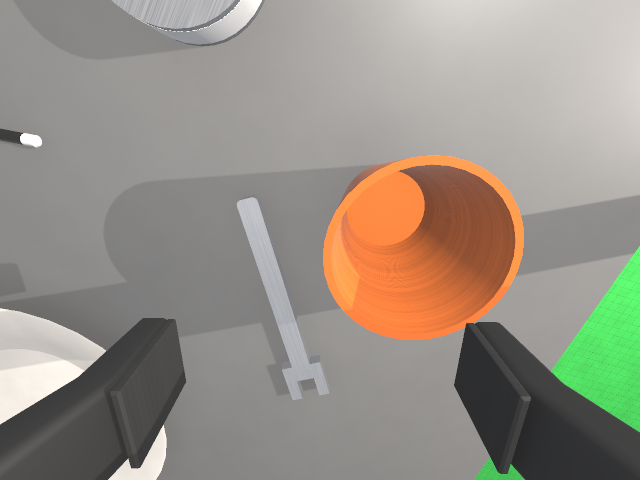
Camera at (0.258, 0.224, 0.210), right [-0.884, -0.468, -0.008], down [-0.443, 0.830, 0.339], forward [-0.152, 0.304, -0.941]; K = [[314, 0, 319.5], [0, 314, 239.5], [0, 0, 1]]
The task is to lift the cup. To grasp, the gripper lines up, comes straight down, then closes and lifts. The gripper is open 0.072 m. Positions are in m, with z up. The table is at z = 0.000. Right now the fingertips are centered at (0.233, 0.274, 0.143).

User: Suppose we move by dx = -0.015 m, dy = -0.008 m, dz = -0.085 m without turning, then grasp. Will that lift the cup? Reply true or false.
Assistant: true

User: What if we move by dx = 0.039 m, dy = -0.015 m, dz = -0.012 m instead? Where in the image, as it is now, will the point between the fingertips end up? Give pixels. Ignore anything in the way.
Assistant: (215, 221)

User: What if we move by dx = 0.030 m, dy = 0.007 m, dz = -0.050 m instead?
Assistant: (247, 251)

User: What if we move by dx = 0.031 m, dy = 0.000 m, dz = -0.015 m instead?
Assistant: (224, 275)

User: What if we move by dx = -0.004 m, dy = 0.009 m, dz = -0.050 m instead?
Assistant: (319, 292)

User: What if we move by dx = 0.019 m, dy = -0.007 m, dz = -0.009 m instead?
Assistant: (271, 283)

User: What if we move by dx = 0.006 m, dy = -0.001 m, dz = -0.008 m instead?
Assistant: (303, 323)

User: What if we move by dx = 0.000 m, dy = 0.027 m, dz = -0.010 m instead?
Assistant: (280, 393)

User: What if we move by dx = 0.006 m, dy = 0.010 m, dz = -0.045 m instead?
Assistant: (296, 290)
